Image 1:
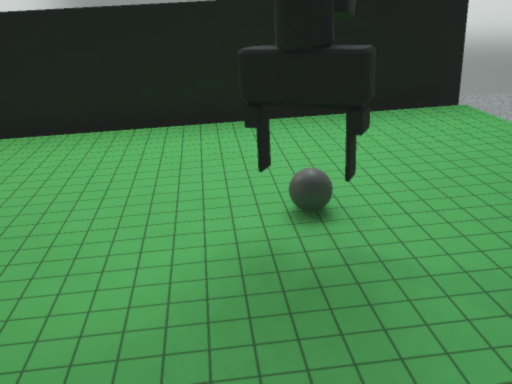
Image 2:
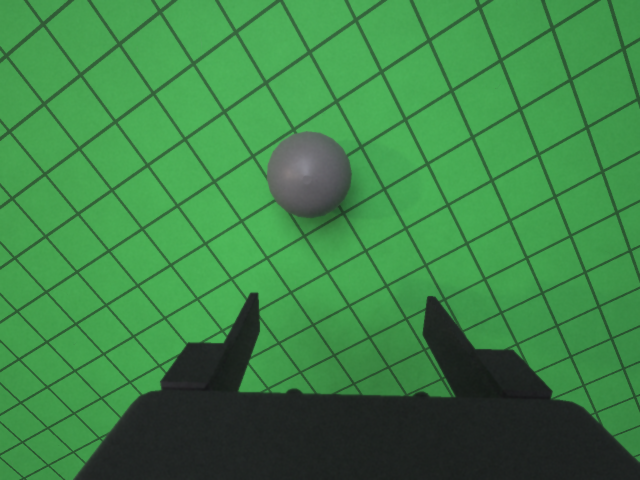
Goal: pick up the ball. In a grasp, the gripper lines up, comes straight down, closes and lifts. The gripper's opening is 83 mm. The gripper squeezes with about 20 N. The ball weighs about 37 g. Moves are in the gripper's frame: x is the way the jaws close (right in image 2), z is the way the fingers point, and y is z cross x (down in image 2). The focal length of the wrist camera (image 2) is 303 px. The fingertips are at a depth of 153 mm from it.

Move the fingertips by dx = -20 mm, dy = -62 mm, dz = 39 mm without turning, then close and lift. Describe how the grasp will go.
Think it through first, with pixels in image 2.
Open fingertips: [234, 179] and [379, 181]
Their height above the table: 28 mm
Way in: clear.
The fingers overlap it by 21 mm from their tips.
Width at the pads: 47 mm
Once gripped, the pads press on it about 10° from head-on.
Weight: about 37 g
Center of mass: [309, 176], 2 mm horizontally from the middle of where it's gripped
The pads can hold that.
Answer: It's held firmly, and lifts cleanly.

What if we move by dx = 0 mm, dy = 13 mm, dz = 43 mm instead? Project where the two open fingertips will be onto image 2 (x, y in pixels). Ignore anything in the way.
[274, 296] and [401, 299]
